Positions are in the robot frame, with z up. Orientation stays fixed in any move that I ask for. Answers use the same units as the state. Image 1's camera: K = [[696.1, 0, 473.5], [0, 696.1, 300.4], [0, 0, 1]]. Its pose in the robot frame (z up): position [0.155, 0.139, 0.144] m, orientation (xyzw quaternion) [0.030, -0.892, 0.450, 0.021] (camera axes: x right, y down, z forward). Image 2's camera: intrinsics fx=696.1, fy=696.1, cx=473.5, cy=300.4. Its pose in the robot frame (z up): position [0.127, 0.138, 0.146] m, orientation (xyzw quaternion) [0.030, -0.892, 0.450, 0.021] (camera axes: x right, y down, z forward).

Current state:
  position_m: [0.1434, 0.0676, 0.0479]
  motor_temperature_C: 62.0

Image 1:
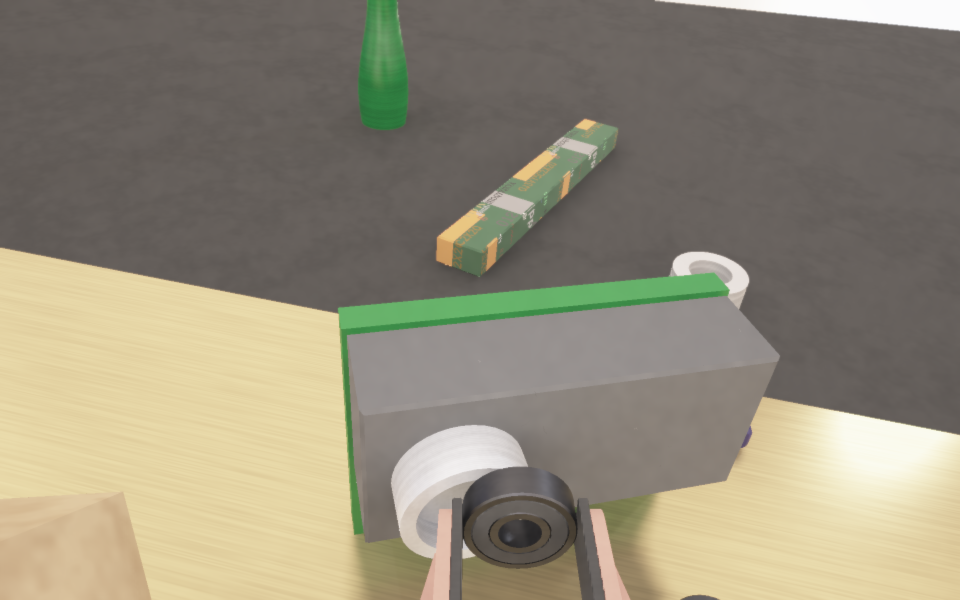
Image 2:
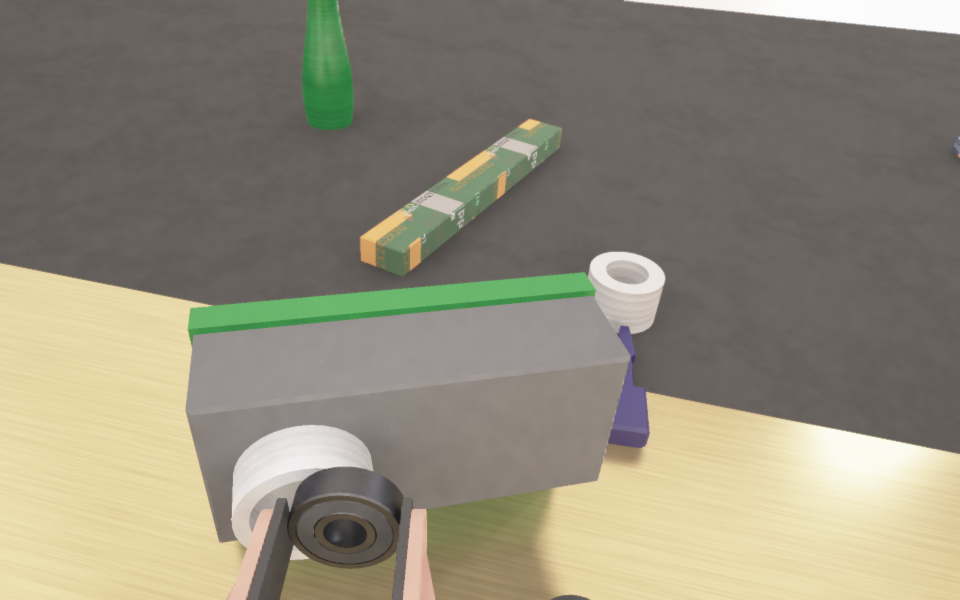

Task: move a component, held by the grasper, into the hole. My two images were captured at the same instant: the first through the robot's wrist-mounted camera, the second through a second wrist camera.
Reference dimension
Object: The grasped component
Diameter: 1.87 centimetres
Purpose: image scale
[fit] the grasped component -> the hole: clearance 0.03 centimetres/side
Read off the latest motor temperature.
62.0 C
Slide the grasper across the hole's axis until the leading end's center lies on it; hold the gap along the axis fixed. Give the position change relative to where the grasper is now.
[0.0070, 0.0020, -0.0047]
